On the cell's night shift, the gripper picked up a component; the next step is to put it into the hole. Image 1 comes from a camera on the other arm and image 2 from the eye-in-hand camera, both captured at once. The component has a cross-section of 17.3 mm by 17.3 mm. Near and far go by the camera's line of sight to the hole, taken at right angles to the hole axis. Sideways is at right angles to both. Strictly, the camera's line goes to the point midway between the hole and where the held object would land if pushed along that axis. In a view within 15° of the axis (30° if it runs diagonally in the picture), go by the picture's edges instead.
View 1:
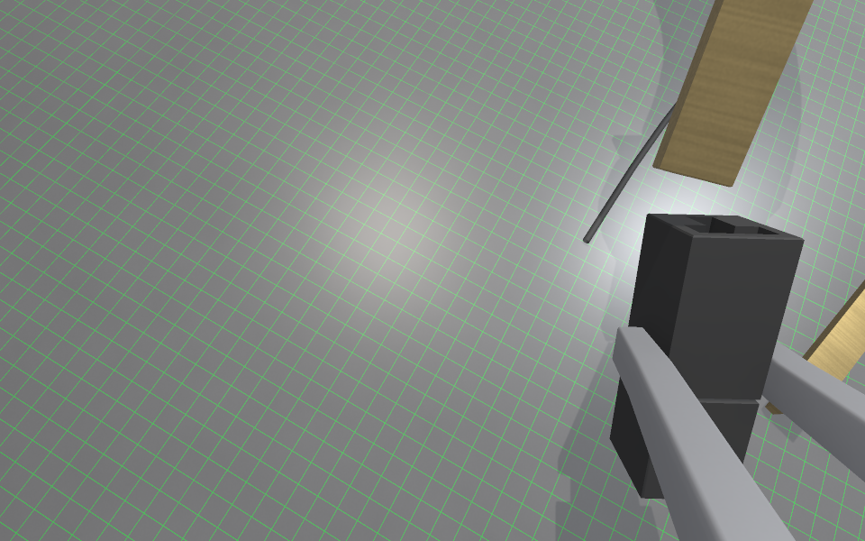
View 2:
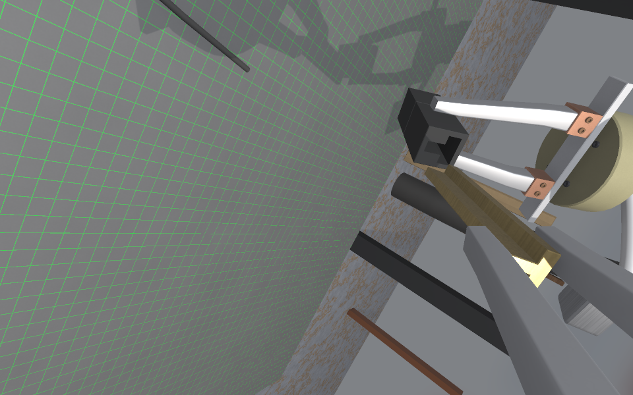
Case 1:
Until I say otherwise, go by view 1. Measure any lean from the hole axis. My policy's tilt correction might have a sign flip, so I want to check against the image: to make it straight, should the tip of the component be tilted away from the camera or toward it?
The tip should be tilted away from the camera.
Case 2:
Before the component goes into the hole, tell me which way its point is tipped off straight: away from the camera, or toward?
Toward
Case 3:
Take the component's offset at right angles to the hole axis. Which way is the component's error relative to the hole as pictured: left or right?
Left
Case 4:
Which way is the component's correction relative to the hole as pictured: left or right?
Right
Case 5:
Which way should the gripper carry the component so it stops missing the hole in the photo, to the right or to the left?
It should carry it to the right.
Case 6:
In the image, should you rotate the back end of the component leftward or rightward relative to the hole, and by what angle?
Leftward, 11°
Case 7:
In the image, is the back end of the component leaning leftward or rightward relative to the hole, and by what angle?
Rightward, 11°
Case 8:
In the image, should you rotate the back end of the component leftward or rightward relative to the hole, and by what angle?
Leftward, 11°
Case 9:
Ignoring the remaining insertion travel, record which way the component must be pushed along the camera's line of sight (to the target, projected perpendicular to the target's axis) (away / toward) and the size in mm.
Away, 6.0 mm
